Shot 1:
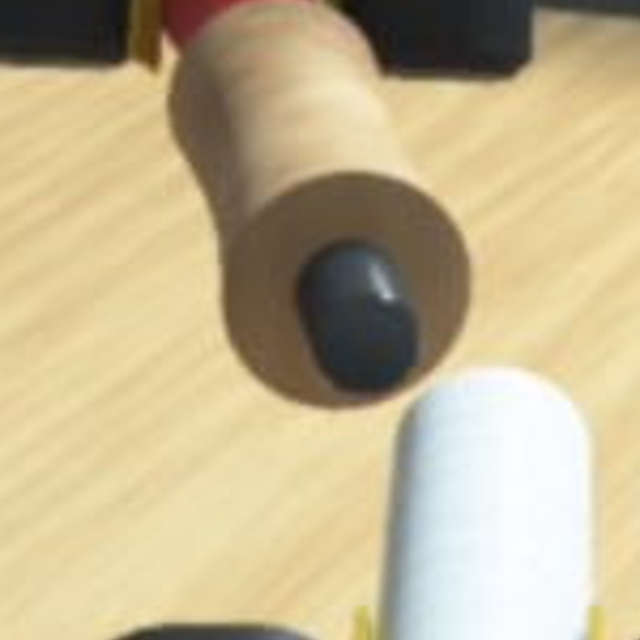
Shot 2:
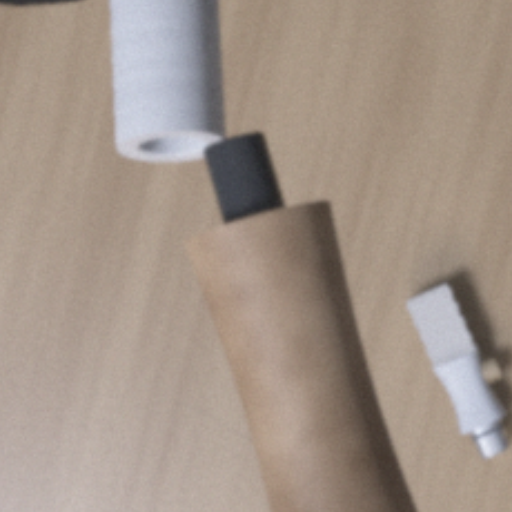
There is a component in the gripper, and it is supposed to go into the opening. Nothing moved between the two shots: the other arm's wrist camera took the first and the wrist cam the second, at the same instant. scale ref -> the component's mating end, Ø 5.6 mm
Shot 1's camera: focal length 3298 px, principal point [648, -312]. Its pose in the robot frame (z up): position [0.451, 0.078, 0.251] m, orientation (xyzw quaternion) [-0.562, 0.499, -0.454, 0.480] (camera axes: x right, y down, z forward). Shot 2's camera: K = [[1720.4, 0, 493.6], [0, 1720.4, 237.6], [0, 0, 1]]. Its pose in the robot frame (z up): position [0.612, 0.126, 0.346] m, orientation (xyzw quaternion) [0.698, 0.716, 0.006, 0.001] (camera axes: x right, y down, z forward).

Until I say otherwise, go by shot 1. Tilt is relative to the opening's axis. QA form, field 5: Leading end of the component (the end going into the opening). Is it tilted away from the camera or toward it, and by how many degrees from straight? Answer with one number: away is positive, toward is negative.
-11°
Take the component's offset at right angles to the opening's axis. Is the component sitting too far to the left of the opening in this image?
Yes
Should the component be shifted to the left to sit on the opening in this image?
No
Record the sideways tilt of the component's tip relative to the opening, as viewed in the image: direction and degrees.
Right, 11°
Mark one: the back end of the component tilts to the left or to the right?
left
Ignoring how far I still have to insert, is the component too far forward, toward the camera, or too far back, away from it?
It's too far forward.
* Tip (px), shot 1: [367, 345]
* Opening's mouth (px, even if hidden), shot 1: [490, 453]
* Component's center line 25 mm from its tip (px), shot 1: [304, 178]
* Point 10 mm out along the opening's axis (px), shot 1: [495, 344]
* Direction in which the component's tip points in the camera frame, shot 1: [0.22, 0.19, -0.96]
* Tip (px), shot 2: [232, 140]
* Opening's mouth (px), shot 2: [172, 146]
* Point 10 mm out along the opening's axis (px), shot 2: [177, 256]
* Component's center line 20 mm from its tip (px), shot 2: [299, 364]
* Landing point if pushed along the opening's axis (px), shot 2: [231, 124]
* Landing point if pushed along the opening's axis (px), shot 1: [365, 361]
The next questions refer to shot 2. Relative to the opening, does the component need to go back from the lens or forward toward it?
Back from the lens, 6.0 mm.
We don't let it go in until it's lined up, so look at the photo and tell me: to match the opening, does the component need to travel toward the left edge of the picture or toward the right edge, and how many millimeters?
Toward the left edge, 5.2 mm
